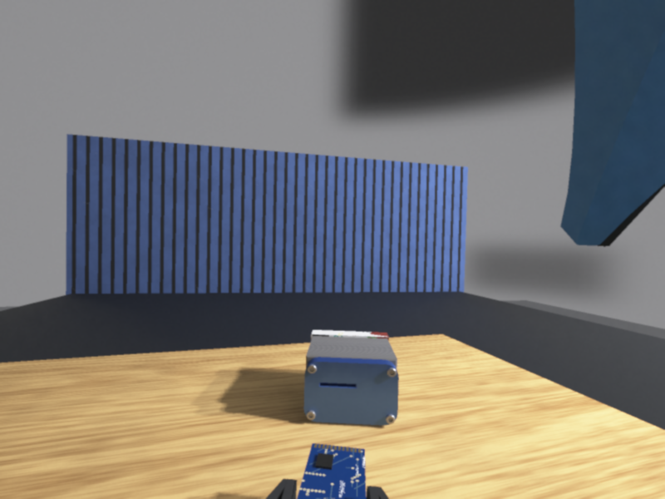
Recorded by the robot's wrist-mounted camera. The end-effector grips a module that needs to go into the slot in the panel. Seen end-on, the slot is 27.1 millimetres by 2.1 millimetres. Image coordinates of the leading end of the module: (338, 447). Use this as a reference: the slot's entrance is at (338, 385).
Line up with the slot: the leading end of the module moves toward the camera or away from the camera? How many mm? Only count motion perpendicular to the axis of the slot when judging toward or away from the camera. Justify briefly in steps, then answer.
Leading end at (338, 447), slot at (338, 385)
Gap along the axis ≈ 75.5 mm
Pushed straight in, it lands at (339, 383)
Its miss has a component of 2.4 px toward the camera
Scale that way ≈ 1.33 px/mm
Offset = 2.4 / 1.33 = 1.8 mm
=> away, 1.8 mm

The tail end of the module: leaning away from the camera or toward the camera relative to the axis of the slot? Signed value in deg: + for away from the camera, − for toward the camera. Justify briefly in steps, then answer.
Leading end at (338, 447)
30 mm back along its center line: (333, 487)
If it were straight, that would be at (337, 493)
The difference has a component of 5.6 px toward the camera
At about 2.4 px/mm, that's 5.6 / 2.4 = 2.3 mm
Its tail end leans asin(2.3 / 30) = 4° that way, so its leading end points away from the camera
=> -4

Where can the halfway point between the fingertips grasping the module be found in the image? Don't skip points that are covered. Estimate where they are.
(331, 496)

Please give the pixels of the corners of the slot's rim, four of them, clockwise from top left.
(319, 383), (356, 384), (356, 387), (319, 386)

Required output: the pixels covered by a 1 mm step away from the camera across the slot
1.3

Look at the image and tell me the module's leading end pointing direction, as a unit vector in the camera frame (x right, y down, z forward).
[0.10, 0.06, 0.99]

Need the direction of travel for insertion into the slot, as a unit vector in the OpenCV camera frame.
[0.05, -0.02, 1.00]
